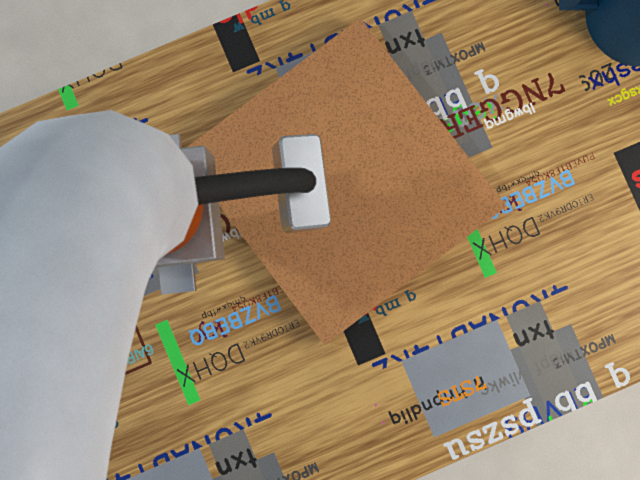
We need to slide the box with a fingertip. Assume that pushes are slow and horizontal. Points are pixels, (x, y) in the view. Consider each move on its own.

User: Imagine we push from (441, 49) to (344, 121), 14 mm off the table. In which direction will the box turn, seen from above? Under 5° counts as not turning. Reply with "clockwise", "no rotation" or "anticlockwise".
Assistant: anticlockwise

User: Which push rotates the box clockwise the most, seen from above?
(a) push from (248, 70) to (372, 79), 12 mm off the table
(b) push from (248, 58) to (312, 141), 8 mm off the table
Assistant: (a)
